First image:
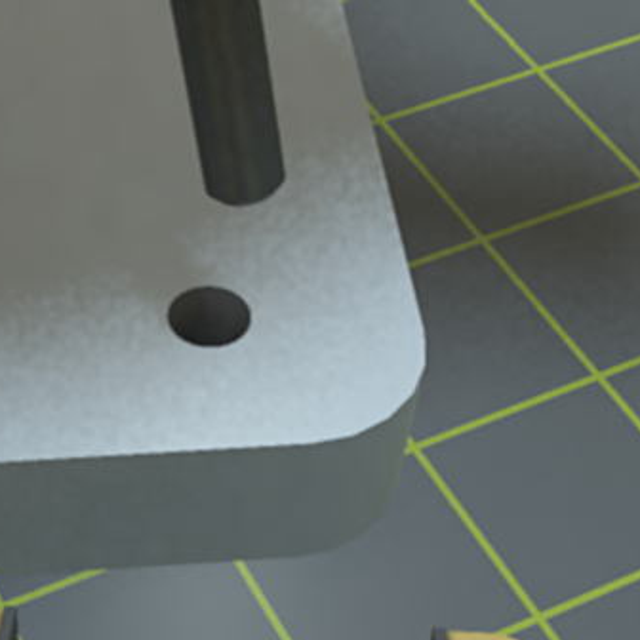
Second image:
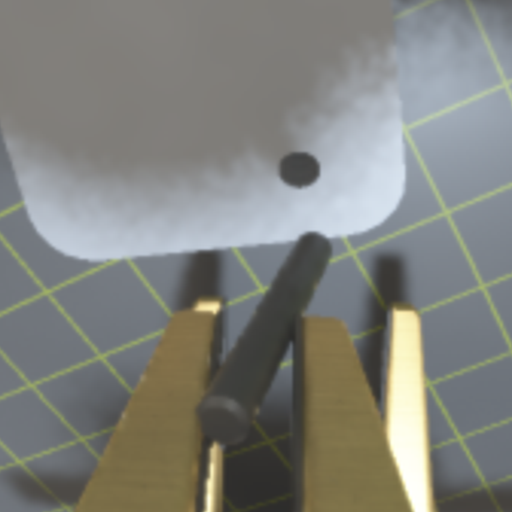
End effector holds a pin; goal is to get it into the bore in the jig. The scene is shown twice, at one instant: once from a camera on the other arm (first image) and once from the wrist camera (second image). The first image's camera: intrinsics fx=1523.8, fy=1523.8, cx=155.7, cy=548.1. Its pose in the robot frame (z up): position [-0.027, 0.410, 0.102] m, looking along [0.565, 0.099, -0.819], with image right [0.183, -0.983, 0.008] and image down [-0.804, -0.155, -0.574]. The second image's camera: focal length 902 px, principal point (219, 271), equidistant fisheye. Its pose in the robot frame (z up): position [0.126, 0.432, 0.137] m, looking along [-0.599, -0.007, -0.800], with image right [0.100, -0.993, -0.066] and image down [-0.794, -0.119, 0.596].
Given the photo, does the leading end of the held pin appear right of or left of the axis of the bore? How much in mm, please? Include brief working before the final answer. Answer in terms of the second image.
Tip at (314, 248), bore at (299, 170)
Gap along the axis ≈ 16.1 mm
Pushed straight in, it lands at (312, 189)
Its miss has a component of 12.2 px right
Scale that way ≈ 6.34 px/mm
Offset = 12.2 / 6.34 = 1.9 mm
So: Right, 1.9 mm
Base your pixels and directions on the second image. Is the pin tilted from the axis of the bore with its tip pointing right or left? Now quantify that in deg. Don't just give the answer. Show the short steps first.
Tip at (314, 248)
30 mm back along its center line: (265, 339)
If it were straight, that would be at (318, 394)
The difference has a component of 51.1 px left
At about 8.61 px/mm, that's 51.1 / 8.61 = 5.9 mm
Its tail end leans asin(5.9 / 30) = 11° that way, so its tip points right
So: Right, 11 degrees
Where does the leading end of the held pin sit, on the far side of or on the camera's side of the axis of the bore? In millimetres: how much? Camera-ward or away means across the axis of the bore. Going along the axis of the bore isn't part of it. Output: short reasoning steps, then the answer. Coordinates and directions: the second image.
The second image: tip at (314, 248), bore at (299, 170)
The first image: tip at (246, 191), bore at (209, 316)
Let g be the gap along the axis, d the offset away from the second image's camera, and s the offset to the right in the second image
s ≈ 1.9 mm
In the second image it looks 11.2 mm out along the axis: 0.5 g + 0.86 d - 0.01 s = 11.2
In the first image it looks 8.6 mm out along the axis: 0.69 g - 0.72 d + 0.04 s = 8.6
Solving: g = 16.2 mm, d = 3.6 mm
So: Far side, 3.6 mm
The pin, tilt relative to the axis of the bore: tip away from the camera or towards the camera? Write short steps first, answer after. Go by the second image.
Tip at (314, 248)
30 mm back along its center line: (265, 339)
If it were straight, that would be at (318, 394)
The difference has a component of 47.2 px towards the camera
At about 6.33 px/mm, that's 47.2 / 6.33 = 7.5 mm
Its tail end leans asin(7.5 / 30) = 14° that way, so its tip points away from the camera
So: Away
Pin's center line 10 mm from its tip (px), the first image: (223, 51)
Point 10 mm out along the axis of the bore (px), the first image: (214, 220)
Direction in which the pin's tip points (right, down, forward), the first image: [0.19, 0.75, 0.63]
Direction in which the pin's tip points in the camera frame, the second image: [0.28, -0.37, 0.89]
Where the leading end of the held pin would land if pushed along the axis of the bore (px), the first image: (234, 351)
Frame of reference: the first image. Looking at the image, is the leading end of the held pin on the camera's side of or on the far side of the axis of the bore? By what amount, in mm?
Camera's side, 3.5 mm
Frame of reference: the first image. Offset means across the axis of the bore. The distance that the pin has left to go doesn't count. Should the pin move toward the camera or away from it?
away
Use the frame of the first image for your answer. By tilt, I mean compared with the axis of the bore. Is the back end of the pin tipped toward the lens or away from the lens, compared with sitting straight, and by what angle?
Away from the lens, 14°
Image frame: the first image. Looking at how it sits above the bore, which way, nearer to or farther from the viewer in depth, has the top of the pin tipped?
Away from the viewer
